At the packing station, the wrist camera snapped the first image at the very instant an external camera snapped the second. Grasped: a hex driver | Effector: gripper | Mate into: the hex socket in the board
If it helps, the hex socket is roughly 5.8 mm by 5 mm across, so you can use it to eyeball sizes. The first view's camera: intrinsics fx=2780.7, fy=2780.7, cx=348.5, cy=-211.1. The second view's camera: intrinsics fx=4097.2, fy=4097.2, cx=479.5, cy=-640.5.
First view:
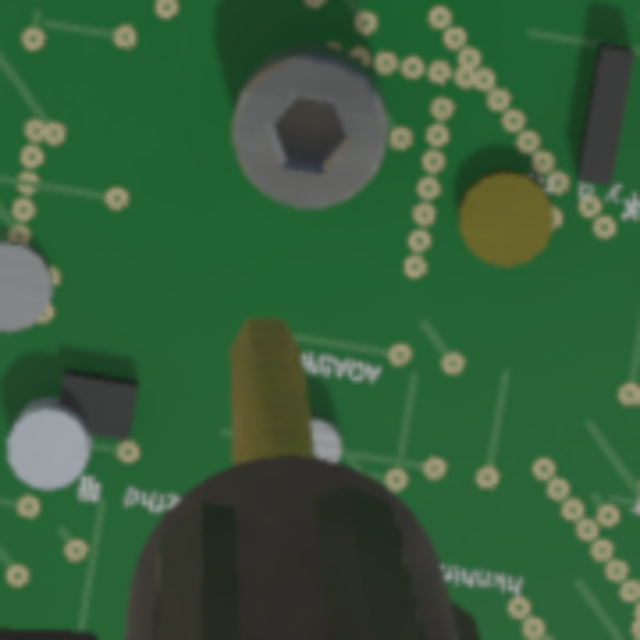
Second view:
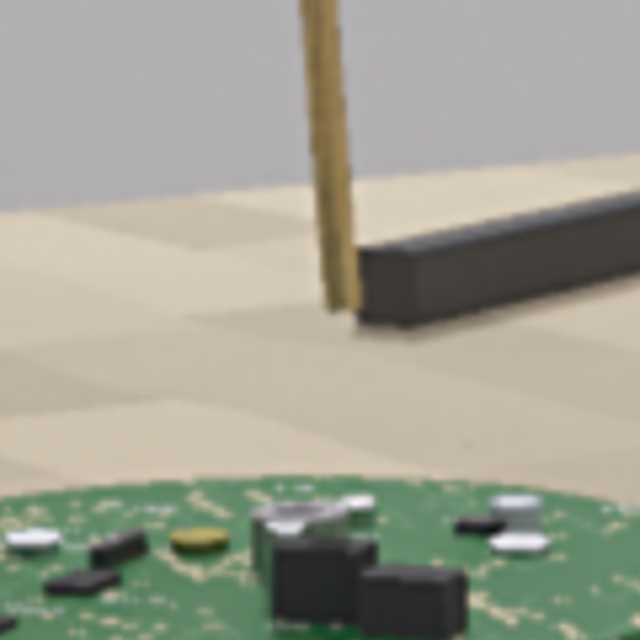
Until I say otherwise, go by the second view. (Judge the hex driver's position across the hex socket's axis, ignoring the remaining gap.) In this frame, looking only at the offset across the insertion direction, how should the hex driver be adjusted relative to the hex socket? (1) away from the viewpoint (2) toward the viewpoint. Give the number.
2

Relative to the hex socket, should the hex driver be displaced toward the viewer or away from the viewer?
Toward the viewer

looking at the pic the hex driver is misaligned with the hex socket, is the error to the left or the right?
to the right

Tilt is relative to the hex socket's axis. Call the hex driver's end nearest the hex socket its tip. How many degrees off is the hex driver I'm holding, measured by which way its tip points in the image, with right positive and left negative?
4°
